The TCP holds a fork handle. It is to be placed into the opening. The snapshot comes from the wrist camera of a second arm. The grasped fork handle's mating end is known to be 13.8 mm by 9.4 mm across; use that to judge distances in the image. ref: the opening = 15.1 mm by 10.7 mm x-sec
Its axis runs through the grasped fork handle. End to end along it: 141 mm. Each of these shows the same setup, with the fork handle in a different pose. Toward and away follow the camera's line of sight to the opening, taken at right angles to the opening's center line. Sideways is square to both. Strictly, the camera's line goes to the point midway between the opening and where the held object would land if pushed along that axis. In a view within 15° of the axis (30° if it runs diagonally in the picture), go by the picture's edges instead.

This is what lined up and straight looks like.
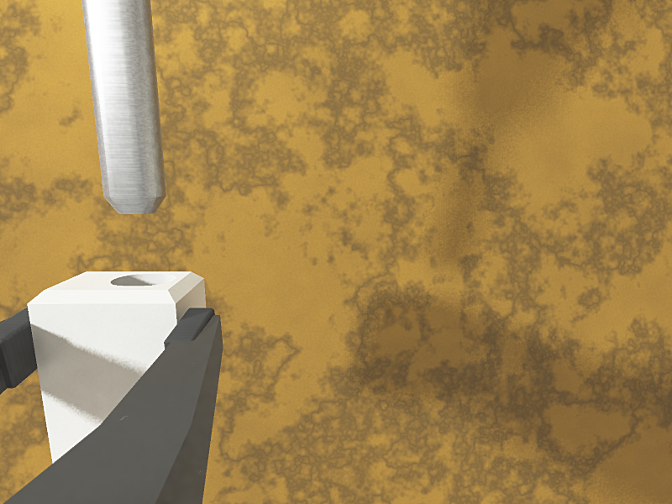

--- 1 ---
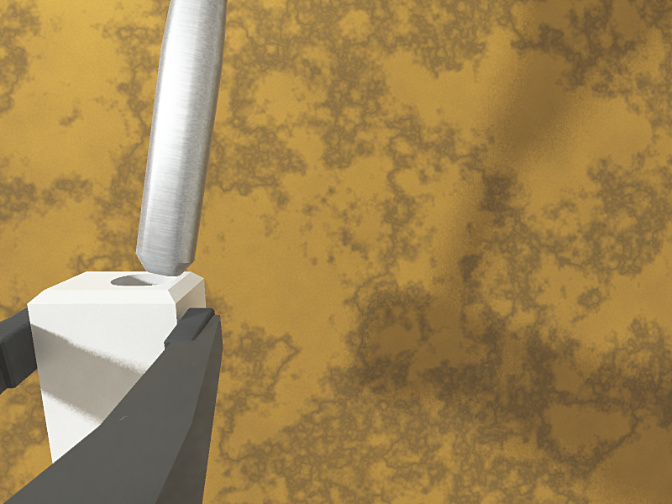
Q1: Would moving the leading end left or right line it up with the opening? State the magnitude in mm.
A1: 4.6 mm left
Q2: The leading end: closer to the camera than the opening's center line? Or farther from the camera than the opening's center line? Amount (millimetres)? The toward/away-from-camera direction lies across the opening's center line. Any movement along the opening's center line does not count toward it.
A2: 2.3 mm closer
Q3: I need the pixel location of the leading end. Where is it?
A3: (163, 272)
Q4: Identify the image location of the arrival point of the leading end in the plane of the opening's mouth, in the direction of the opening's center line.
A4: (164, 279)

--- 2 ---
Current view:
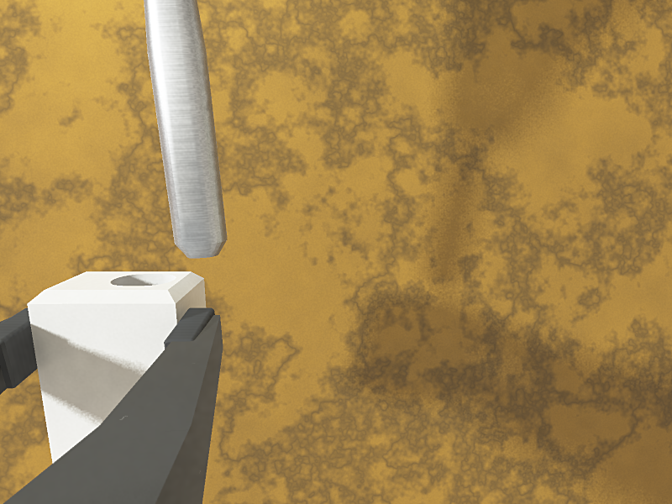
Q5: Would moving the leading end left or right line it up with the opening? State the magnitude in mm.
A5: 14.8 mm left
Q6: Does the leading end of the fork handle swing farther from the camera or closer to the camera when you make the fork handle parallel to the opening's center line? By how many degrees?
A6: 0 degrees
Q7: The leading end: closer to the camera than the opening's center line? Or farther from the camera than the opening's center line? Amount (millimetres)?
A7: 7.0 mm farther
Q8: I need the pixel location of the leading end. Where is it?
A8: (203, 255)
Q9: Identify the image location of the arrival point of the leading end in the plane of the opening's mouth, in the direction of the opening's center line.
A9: (204, 267)
